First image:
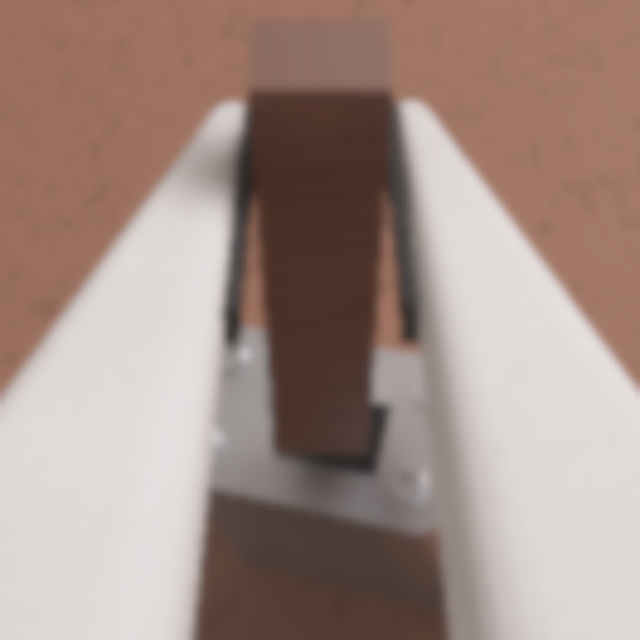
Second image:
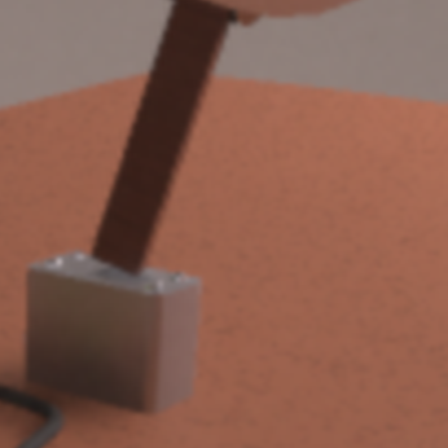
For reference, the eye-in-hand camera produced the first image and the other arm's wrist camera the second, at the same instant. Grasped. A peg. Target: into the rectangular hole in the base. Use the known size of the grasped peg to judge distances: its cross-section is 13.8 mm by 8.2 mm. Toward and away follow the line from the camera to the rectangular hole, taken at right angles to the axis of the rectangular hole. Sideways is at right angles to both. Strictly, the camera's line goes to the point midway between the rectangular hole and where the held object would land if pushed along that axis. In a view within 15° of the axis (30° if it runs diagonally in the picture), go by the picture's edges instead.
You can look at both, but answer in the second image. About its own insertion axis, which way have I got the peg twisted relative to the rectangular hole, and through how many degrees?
Counterclockwise, through 17 degrees.

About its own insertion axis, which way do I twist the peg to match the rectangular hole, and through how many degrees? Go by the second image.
Clockwise, through 17 degrees.

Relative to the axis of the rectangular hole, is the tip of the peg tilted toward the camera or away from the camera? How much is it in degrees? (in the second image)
9° away

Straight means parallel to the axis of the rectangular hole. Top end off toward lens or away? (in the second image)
toward

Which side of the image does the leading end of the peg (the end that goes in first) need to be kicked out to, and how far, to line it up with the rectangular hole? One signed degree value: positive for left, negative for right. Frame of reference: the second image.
-14°
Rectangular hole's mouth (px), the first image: [334, 430]
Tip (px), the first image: [320, 423]
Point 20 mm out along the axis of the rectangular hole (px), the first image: [296, 366]
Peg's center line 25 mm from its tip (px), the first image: [320, 351]
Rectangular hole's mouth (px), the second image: [121, 275]
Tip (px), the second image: [117, 262]
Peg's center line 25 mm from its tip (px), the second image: [146, 178]
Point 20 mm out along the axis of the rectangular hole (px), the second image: [126, 202]
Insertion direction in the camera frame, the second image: [-0.06, 0.92, 0.39]
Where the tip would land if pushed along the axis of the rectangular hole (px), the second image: [117, 275]
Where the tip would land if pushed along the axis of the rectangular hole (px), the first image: [327, 434]
